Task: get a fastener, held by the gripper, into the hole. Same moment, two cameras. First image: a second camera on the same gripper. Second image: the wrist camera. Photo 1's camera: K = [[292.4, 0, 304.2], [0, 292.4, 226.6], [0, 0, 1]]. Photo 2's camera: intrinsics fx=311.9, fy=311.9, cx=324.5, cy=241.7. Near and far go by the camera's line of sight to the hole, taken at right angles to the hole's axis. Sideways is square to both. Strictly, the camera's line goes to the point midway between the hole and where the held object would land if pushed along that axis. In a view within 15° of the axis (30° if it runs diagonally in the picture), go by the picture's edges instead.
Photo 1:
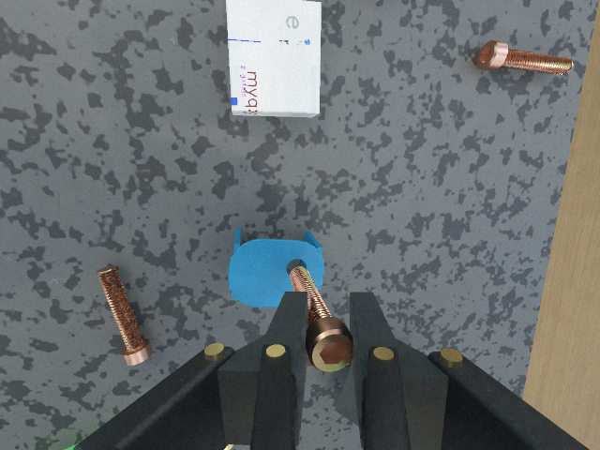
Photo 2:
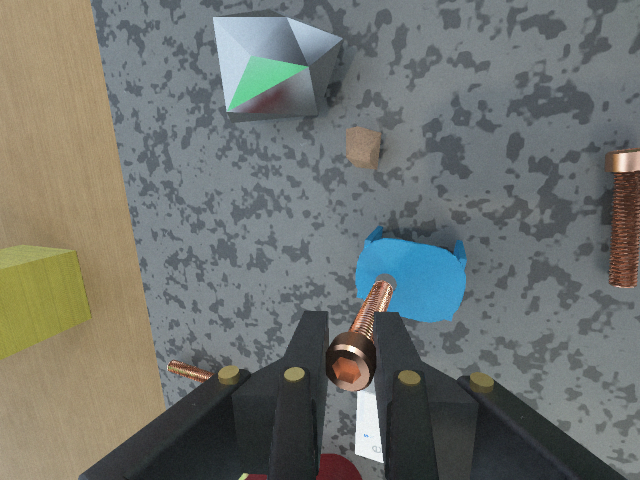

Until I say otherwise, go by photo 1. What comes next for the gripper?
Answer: It's lined up and straight, so push it straight in.
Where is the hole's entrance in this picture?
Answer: (296, 268)
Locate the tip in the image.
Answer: (299, 275)
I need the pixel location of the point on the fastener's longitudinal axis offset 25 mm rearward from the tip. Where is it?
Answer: (309, 298)
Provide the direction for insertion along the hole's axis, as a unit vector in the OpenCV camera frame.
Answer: [-0.19, -0.24, 0.95]
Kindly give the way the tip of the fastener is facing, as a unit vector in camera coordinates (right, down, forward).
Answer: [-0.19, -0.24, 0.95]
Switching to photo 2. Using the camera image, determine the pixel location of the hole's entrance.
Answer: (385, 283)
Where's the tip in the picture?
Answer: (382, 289)
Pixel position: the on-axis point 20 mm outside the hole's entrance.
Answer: (377, 300)
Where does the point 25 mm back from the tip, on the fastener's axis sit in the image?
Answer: (371, 314)
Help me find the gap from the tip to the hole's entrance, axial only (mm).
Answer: 8.2 mm
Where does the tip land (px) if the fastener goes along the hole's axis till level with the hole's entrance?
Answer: (385, 283)
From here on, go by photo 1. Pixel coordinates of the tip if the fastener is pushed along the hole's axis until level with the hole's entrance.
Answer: (296, 268)
